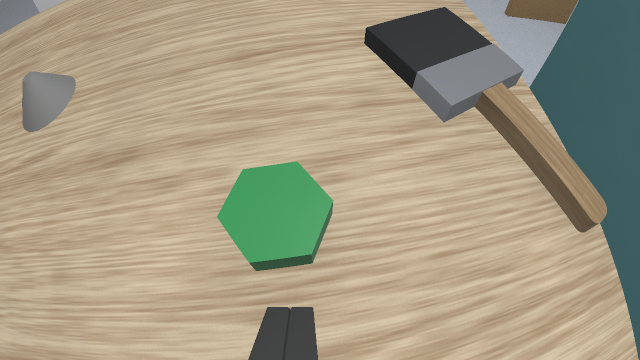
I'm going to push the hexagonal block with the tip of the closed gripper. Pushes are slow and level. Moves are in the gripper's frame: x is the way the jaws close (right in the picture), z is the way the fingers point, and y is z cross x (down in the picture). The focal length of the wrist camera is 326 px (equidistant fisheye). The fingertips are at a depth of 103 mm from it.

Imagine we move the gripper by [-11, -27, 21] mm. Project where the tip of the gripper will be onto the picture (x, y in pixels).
[262, 229]

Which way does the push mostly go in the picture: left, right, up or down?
up

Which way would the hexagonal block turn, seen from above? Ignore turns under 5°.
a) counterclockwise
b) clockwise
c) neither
b
